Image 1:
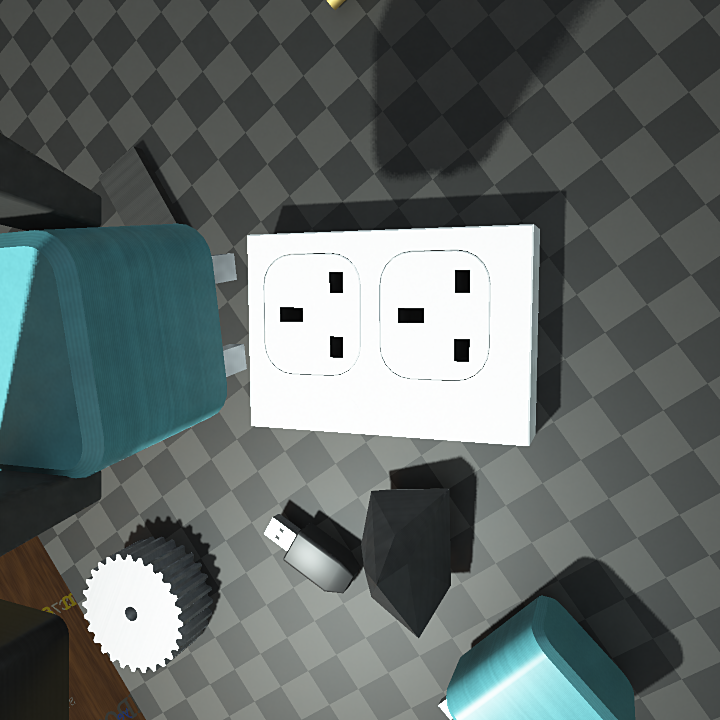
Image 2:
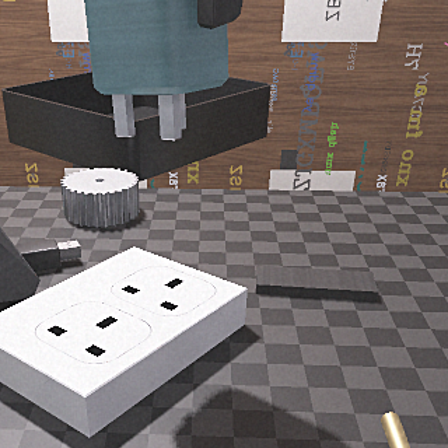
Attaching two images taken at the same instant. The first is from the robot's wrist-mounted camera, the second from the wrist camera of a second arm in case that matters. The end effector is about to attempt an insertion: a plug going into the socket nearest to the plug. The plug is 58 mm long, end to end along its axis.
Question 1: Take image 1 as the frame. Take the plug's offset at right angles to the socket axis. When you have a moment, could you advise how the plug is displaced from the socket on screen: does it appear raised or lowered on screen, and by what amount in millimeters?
Raised, 2.6 mm

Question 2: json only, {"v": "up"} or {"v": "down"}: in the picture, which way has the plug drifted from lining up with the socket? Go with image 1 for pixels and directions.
{"v": "up"}

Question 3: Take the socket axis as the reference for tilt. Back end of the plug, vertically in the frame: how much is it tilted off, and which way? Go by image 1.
7°, down

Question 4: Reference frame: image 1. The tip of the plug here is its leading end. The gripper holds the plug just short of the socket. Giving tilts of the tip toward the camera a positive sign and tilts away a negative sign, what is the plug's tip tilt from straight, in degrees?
+3°

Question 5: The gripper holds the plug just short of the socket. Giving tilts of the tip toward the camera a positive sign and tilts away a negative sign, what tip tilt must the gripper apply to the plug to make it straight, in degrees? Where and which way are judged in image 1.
-3°

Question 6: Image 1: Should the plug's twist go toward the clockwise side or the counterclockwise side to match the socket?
clockwise

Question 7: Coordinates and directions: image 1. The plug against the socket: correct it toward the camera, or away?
away
